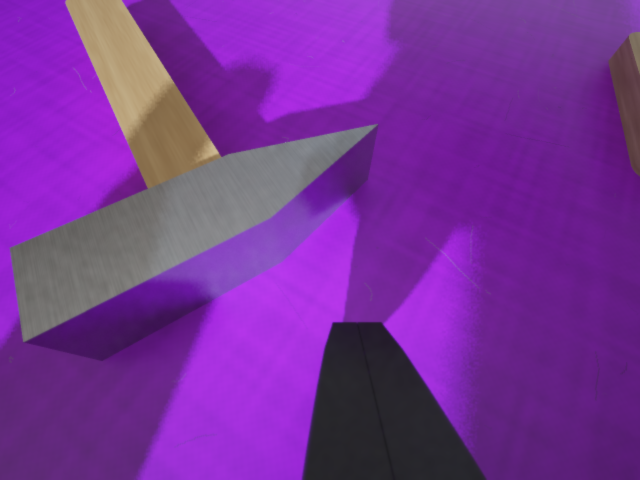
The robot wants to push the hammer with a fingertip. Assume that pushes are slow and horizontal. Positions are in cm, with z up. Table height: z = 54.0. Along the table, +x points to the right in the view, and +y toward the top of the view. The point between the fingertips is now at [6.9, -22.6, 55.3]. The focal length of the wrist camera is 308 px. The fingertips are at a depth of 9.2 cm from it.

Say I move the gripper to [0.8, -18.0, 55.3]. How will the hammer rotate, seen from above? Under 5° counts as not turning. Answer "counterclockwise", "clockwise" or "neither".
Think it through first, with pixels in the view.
The push goes from [355, 343] to [186, 214].
In the view, it goes mostly left.
The center of mass is at [198, 218]. Projected to the push's height, it's at [201, 222].
The push's line passes through the center of mass.
Pushing left, through the center of mass, slides it with almost no turn.
Answer: neither

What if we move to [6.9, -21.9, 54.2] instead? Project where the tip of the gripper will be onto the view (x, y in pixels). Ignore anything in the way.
[351, 328]

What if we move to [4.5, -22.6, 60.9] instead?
[224, 263]

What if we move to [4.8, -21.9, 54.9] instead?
[290, 324]

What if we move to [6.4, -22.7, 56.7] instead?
[343, 337]
